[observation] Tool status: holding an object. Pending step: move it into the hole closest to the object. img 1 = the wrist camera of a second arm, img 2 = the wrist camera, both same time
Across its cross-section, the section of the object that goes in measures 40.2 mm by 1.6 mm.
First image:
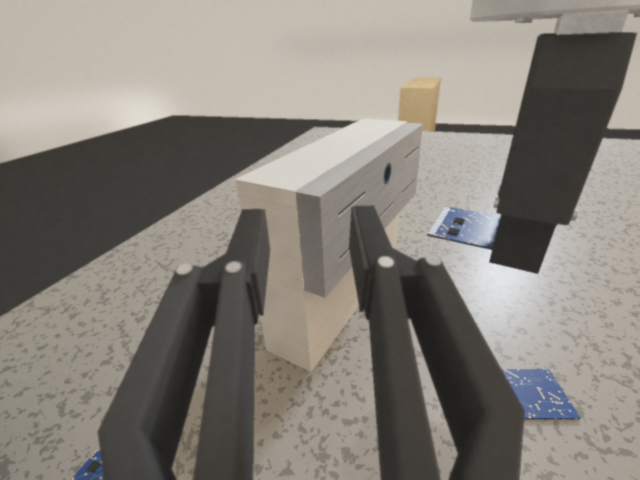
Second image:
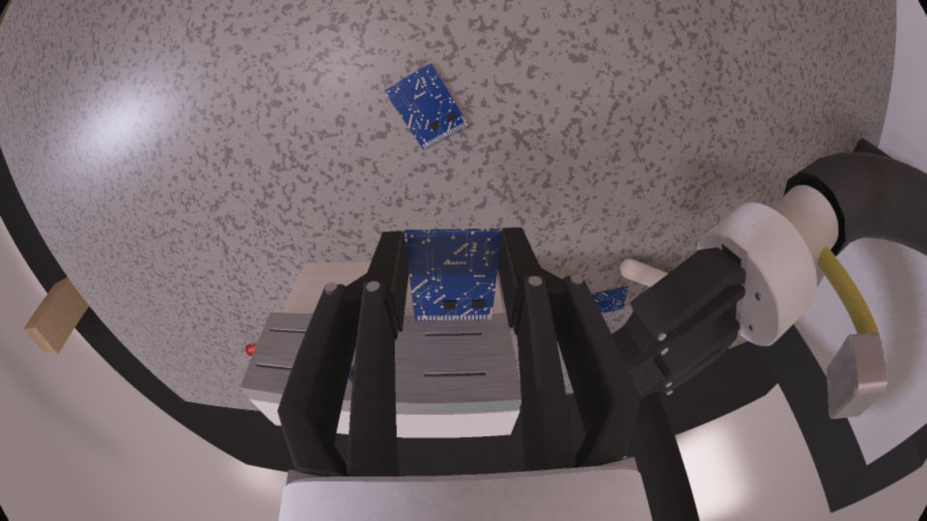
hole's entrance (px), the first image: [353, 202]
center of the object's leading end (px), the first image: [436, 219]
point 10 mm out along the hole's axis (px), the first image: [366, 205]
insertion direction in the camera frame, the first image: [-0.86, -0.23, 0.46]
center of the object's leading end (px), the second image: [453, 319]
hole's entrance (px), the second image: [455, 374]
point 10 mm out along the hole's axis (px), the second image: [455, 366]
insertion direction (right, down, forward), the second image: [-0.02, 0.77, 0.63]
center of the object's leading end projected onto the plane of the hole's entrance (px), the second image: [453, 373]
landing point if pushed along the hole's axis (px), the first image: [353, 203]
